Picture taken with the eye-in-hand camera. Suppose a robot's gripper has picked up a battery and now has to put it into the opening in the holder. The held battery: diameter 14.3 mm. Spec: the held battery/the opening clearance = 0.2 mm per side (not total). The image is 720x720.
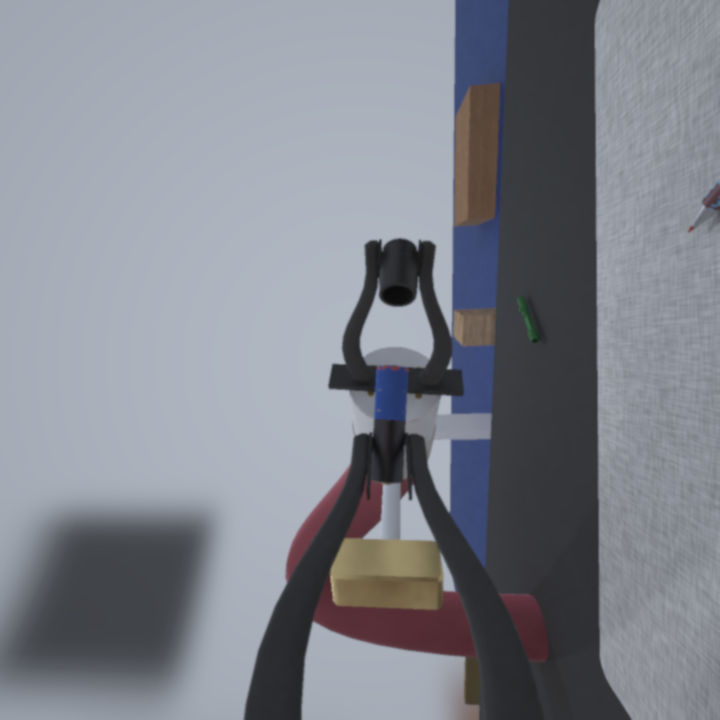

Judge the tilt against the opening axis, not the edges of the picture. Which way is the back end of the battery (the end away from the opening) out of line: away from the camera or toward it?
Away from the camera

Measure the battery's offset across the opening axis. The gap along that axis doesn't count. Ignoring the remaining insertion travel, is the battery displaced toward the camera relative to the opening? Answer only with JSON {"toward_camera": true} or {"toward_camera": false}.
{"toward_camera": false}

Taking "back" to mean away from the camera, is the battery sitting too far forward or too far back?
too far back

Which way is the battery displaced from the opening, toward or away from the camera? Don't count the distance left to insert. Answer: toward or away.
away
